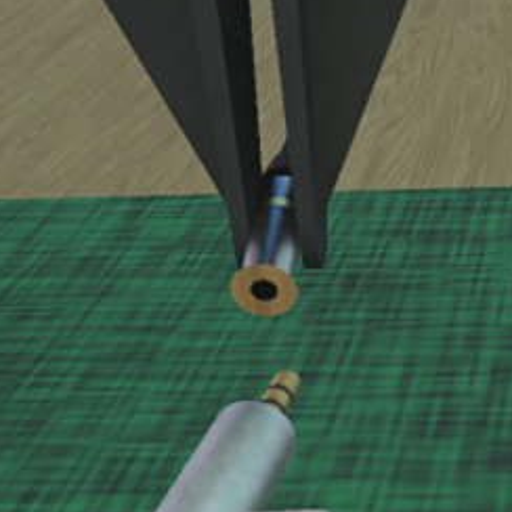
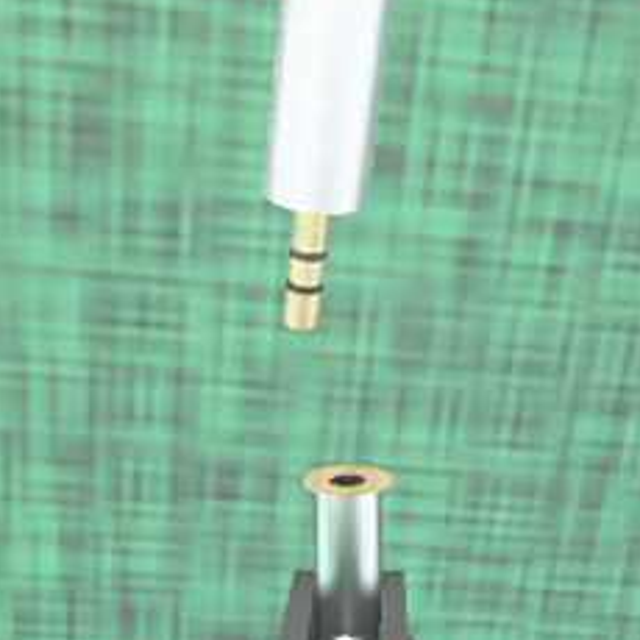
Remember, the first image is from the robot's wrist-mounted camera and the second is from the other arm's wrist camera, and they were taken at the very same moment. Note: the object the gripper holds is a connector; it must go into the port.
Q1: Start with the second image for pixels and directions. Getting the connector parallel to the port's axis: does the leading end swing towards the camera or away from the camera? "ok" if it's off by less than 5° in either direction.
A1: Towards
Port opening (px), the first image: [264, 290]
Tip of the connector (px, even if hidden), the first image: [288, 380]
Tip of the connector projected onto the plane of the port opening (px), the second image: [302, 473]
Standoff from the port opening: 1.5 cm
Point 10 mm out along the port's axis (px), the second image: [346, 384]
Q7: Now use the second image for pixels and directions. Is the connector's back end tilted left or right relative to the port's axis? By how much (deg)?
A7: Right, 6.8°
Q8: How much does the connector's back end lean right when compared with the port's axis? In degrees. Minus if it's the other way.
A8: +6.8
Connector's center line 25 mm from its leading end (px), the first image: [224, 491]
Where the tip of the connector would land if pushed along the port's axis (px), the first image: [301, 302]
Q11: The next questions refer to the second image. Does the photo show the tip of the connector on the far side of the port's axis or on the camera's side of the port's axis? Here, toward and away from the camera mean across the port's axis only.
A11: Far side
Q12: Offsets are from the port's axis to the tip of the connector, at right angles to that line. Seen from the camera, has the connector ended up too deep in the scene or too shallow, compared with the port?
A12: Too deep
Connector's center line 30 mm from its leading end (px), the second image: [333, 25]
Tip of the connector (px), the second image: [299, 325]
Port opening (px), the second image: [347, 480]
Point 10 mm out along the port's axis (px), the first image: [254, 339]
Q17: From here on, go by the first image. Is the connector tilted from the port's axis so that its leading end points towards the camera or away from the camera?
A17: Away
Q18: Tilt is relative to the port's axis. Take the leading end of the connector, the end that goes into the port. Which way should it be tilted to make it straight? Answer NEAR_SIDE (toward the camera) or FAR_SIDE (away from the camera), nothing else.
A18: NEAR_SIDE
